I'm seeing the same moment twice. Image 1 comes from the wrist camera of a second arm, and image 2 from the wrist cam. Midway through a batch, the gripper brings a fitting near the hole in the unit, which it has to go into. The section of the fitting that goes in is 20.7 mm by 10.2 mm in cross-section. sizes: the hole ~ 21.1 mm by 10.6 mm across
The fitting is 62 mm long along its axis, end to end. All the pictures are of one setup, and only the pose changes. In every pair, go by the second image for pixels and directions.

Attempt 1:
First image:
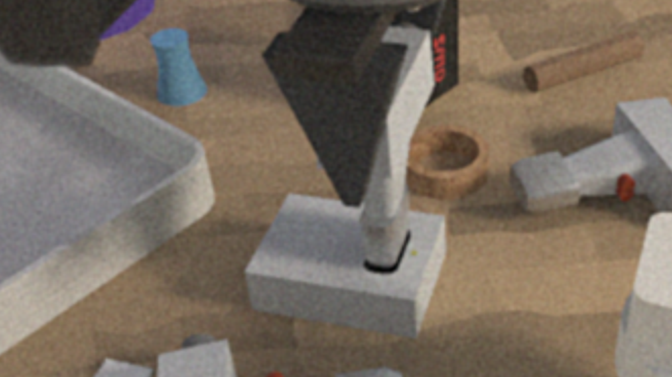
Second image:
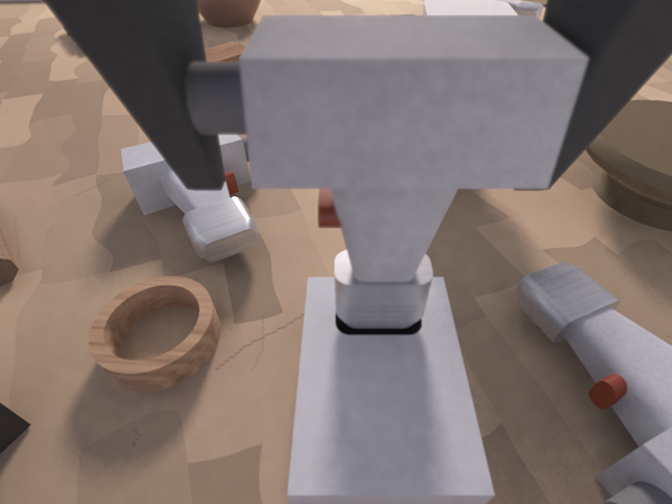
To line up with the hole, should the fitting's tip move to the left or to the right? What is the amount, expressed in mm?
0 mm

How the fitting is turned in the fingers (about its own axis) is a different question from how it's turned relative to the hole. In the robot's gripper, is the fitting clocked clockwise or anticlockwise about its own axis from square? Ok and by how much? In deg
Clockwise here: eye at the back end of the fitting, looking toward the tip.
0 degrees

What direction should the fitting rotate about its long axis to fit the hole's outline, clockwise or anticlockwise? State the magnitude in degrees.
0 degrees

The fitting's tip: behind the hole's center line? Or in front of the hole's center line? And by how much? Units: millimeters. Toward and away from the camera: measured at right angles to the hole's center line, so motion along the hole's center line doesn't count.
0 mm
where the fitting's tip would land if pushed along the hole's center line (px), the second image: (378, 316)

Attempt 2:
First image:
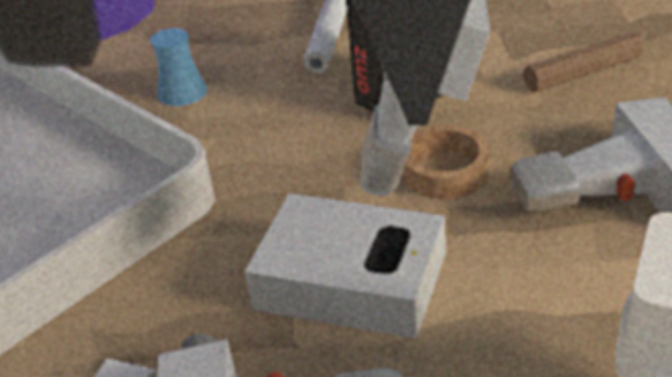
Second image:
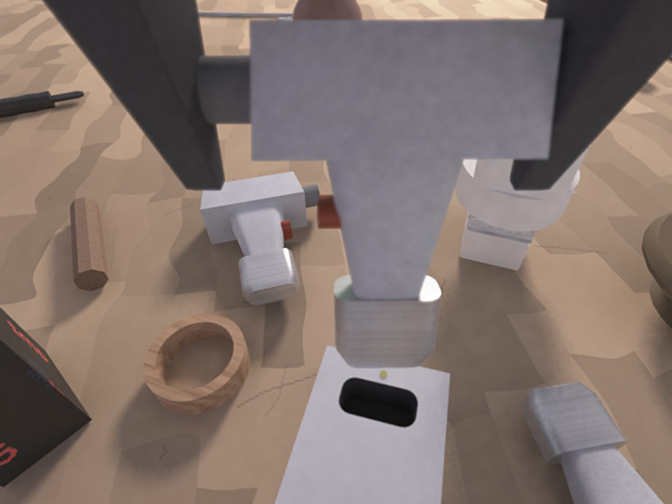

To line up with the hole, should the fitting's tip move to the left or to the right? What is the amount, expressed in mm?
0 mm

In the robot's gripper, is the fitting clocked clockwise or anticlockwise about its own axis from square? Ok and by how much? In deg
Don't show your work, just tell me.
anticlockwise, 1 degree

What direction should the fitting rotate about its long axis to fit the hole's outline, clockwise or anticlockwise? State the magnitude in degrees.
clockwise, 15 degrees

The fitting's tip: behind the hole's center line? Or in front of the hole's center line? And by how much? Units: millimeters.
in front, 2 mm
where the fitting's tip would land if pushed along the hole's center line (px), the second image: (376, 408)

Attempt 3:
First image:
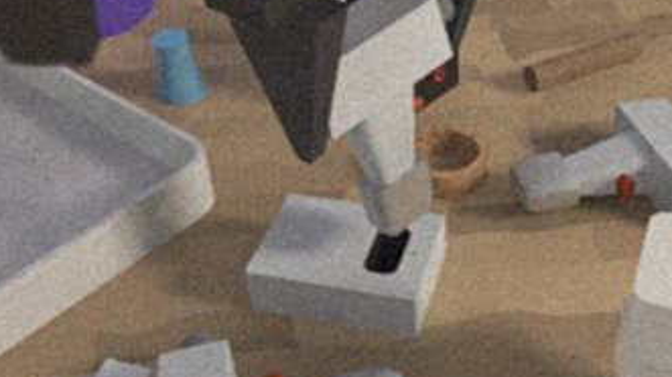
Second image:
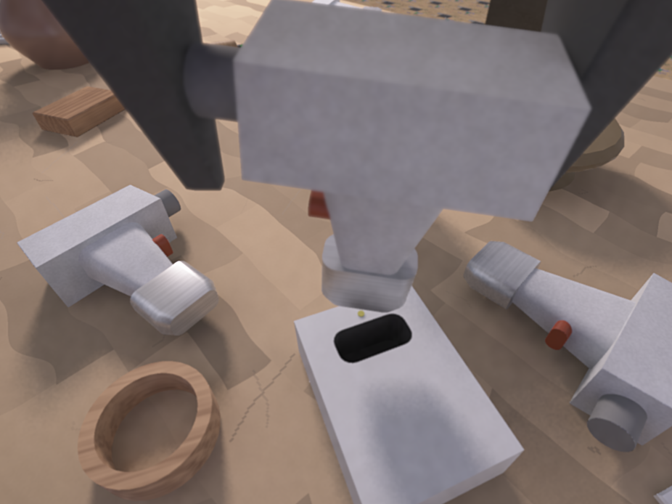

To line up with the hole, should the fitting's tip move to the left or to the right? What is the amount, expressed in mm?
right, 3 mm

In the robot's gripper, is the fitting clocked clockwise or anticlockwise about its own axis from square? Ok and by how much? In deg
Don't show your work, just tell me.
clockwise, 7 degrees

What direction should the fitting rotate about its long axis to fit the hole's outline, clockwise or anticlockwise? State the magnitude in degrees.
anticlockwise, 29 degrees

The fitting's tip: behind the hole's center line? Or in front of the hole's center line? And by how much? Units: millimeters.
behind, 4 mm
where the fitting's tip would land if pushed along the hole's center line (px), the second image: (361, 324)

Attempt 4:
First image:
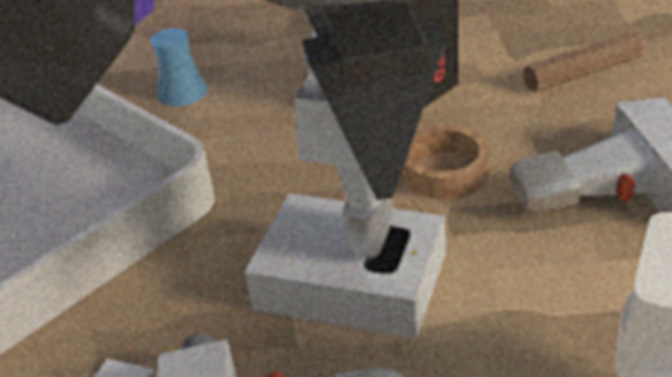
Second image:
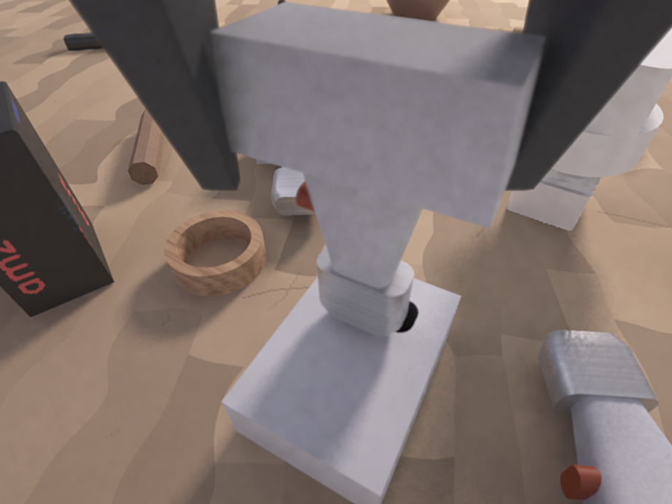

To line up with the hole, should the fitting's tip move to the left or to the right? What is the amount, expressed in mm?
right, 3 mm

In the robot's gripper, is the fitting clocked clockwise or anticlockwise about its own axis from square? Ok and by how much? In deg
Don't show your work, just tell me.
clockwise, 27 degrees

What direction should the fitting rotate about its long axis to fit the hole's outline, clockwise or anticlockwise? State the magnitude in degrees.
clockwise, 1 degree

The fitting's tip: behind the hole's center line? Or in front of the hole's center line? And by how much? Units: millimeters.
in front, 5 mm
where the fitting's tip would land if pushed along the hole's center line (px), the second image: (362, 318)

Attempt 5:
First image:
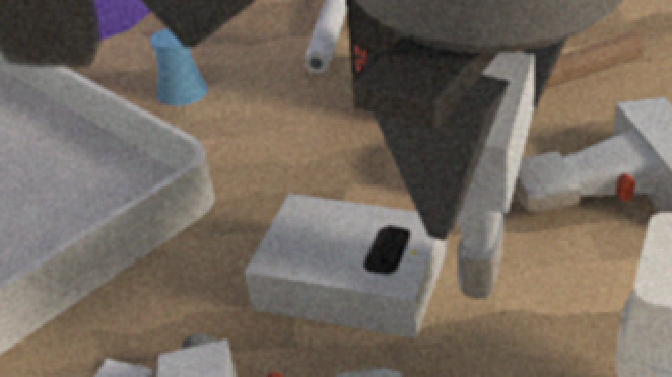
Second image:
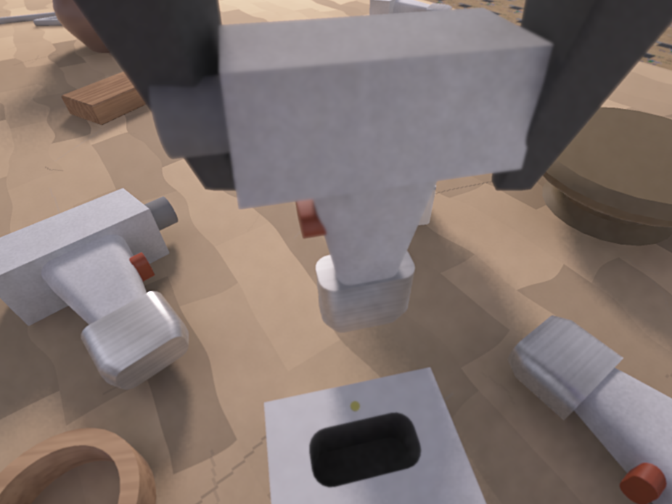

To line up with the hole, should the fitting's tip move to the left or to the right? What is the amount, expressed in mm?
right, 2 mm

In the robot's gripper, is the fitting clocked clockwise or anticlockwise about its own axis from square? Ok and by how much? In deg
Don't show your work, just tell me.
anticlockwise, 14 degrees

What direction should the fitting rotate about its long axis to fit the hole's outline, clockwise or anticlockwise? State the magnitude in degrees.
clockwise, 1 degree

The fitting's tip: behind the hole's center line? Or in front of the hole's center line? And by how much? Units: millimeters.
behind, 30 mm
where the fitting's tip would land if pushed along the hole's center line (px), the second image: (362, 317)
